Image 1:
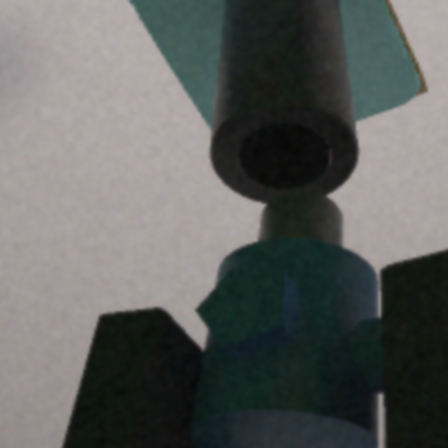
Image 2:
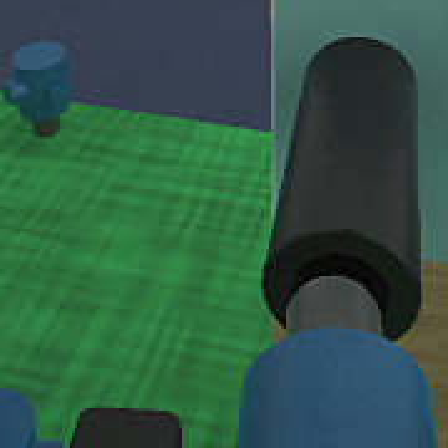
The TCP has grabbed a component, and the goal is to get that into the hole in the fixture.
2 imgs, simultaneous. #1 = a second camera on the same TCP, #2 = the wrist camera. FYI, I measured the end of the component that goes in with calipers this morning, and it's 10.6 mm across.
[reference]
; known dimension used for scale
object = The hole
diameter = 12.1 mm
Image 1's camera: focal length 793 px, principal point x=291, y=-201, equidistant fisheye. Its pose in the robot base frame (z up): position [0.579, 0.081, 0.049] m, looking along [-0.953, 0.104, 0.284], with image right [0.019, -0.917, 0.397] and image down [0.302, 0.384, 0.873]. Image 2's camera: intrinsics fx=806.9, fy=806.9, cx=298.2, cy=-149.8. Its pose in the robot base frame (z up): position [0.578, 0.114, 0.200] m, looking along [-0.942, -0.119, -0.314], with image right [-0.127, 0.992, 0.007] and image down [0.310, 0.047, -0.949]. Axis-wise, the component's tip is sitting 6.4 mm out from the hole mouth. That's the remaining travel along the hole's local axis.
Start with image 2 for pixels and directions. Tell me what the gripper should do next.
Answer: Swing the component's tail end 6 deg left and 2 deg farther from the camera, pivoting on its tip. Shift the component 0.7 mm right and 4.6 mm farther from the camera. Then push it straight in.
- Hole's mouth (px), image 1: x=284, y=157
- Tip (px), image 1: x=302, y=212
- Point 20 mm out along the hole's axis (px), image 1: x=286, y=274
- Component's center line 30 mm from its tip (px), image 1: x=286, y=420
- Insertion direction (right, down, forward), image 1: [-0.02, -0.30, 0.95]
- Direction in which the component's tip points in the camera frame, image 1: [0.07, -0.37, 0.93]
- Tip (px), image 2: x=333, y=309
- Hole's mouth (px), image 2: x=340, y=294
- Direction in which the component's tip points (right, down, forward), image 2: [0.02, -0.28, 0.96]
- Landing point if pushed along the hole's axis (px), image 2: x=337, y=264
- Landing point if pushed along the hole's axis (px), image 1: x=301, y=179
